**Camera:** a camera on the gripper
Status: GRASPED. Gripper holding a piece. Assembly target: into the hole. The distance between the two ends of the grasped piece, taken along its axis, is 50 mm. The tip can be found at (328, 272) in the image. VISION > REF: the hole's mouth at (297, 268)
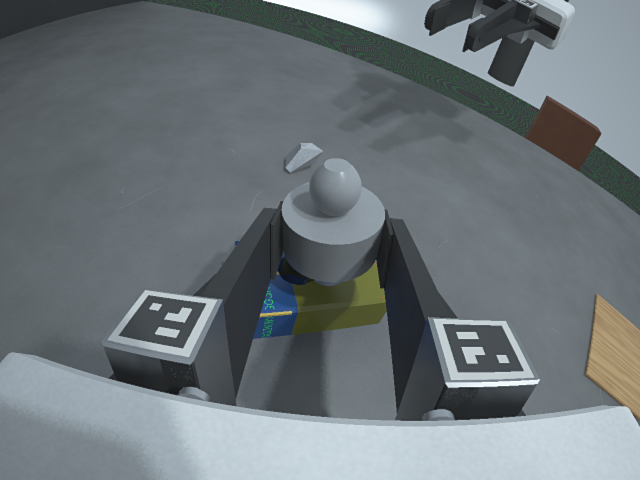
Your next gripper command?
Swing the piece's top 10 degrees right, pivoting on its tip. Move the piece 13 mm left and 3 mm away from the camera. Then push it straight in.
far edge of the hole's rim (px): (302, 254)
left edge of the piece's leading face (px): (311, 269)
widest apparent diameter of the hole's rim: 40 px
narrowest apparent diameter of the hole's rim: 30 px
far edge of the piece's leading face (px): (331, 260)
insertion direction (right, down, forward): [-0.21, 0.69, 0.69]
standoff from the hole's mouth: 6 mm
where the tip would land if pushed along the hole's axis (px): (324, 282)
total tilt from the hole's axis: 10 degrees
